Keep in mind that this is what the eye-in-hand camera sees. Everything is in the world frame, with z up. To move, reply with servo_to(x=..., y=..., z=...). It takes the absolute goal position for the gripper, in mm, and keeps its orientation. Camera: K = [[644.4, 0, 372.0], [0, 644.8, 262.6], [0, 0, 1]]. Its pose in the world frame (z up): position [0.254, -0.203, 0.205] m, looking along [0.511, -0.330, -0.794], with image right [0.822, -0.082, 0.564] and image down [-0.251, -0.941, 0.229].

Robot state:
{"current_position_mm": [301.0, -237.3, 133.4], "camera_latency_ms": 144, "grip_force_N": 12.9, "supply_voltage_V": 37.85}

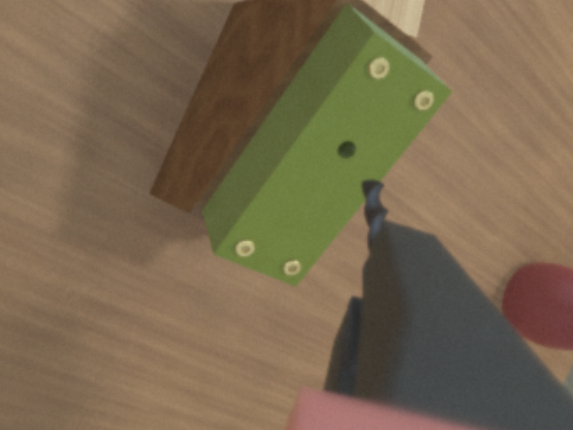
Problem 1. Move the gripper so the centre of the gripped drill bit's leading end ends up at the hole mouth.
servo_to(x=314.4, y=-235.6, z=103.2)
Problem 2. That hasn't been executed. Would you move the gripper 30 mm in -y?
servo_to(x=301.0, y=-267.3, z=133.4)
